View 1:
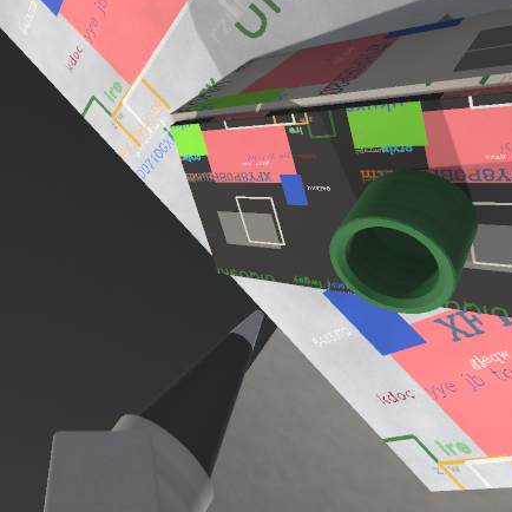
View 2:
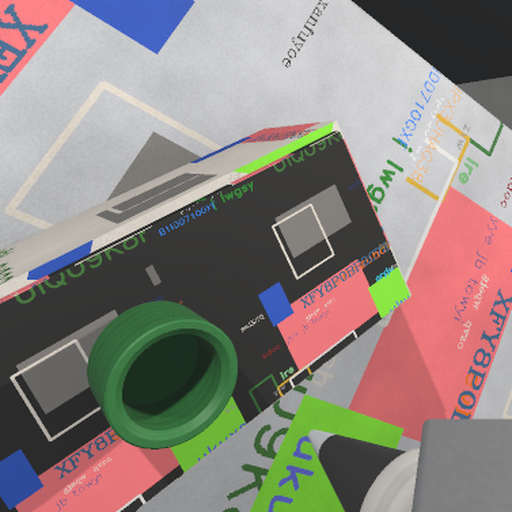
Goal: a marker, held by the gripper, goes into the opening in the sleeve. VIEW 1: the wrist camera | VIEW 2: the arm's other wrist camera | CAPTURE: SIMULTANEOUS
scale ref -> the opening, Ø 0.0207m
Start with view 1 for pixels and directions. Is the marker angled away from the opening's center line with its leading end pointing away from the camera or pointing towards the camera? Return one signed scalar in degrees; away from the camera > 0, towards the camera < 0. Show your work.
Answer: If it were straight, the marker would be seen about 51° from end-on
It's seen about 52° from end-on
Its tail end leans 52 - 51 = 1° away from the camera, so its leading end points towards the camera
Final answer: -1
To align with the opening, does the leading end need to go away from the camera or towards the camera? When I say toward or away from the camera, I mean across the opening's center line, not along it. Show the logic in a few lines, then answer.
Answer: View 1: leading end at (259, 313), opening at (387, 267)
View 2: leading end at (312, 434), opening at (176, 383)
Let g be the gap along the axis, d the offset away from view 1's camera, and s the offset to the right in view 1
s ≈ -16.6 mm
In view 1 it looks 20.6 mm out along the axis: 0.64 g + 0.76 d + 0.07 s = 20.6
In view 2 it looks 25.7 mm out along the axis: 0.38 g - 0.65 d - 0.66 s = 25.7
Solving: g = 36.0 mm, d = -1.7 mm
Final answer: Away
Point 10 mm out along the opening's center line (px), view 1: (374, 292)
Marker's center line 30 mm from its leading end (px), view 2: (389, 497)
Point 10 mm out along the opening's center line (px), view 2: (188, 396)
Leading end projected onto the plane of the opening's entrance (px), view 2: (248, 383)
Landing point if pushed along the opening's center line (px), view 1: (324, 225)
